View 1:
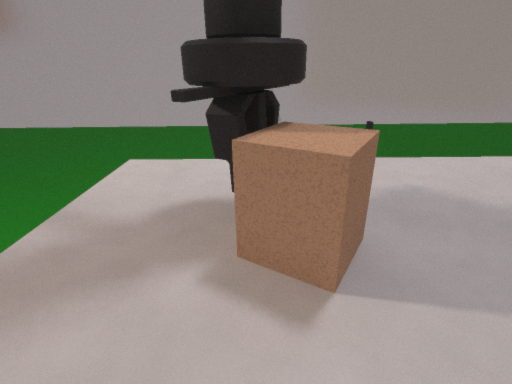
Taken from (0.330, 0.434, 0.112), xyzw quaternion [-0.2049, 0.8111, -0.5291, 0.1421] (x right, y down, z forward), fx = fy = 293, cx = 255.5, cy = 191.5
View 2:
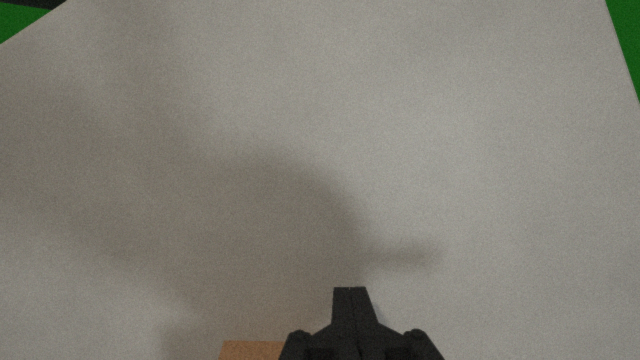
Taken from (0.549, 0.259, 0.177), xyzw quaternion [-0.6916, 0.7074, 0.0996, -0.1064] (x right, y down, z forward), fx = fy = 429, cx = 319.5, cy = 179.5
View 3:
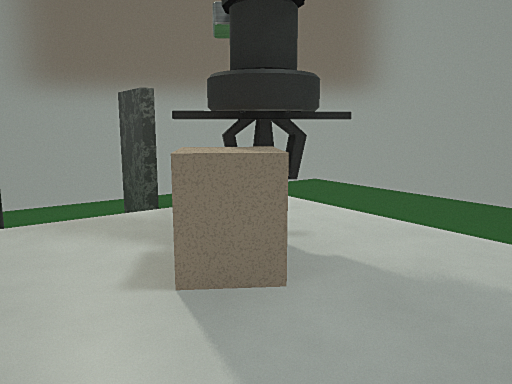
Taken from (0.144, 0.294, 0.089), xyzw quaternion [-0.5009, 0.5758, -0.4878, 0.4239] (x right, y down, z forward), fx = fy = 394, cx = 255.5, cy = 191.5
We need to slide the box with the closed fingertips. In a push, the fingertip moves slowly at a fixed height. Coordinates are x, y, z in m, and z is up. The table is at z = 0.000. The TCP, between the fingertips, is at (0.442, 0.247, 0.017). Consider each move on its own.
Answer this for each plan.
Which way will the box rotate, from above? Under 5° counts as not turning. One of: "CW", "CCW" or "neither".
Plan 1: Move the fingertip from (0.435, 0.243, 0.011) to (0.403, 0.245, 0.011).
CW
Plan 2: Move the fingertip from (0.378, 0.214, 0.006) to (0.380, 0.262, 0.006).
neither
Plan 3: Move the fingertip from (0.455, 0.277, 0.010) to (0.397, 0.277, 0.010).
neither
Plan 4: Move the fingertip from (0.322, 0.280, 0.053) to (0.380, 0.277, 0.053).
neither
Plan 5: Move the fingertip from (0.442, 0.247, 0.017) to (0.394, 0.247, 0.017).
CW
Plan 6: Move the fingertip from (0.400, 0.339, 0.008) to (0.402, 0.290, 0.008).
CW
